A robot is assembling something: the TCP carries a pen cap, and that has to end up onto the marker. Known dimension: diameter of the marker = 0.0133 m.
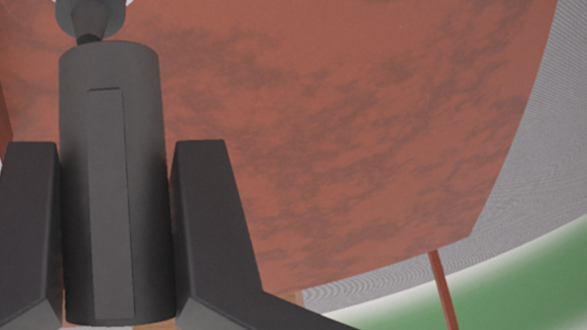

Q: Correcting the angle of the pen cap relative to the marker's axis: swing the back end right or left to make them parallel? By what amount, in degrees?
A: Left, 3.1°
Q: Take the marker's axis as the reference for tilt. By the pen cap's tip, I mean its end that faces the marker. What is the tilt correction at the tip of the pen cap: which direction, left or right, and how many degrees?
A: Right, 3.1°
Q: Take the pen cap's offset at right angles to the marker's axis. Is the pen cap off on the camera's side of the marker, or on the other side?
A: the other side
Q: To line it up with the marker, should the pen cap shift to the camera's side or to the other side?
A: the camera's side
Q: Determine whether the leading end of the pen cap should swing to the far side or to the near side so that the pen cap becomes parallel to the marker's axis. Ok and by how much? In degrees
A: Far side, 20.9°
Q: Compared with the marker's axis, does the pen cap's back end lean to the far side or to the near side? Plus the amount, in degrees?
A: Far side, 20.9°
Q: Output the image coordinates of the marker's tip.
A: [89, 42]
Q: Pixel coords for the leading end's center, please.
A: [108, 59]
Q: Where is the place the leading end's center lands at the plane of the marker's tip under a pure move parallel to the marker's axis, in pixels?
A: [108, 46]
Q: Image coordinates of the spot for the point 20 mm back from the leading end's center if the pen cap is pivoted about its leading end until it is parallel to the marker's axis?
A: [108, 171]
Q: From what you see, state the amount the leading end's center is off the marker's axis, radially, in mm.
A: 3 mm
